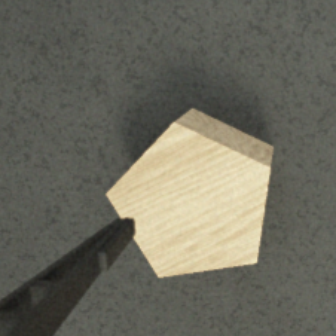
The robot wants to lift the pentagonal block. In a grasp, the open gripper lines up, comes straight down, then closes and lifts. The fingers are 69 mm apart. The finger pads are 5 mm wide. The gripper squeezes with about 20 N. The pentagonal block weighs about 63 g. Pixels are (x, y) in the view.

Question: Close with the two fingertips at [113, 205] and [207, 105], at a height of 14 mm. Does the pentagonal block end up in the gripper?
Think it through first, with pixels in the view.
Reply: Way in: clear.
The fingers overlap it by 15 mm from their tips.
Width at the pads: 49 mm
Once gripped, the pads press on it about 20° from head-on.
Weight: about 63 g
Center of mass: [201, 192], 26 mm horizontally from the middle of where it's gripped
The pads can hold that.
Answer: Yes.
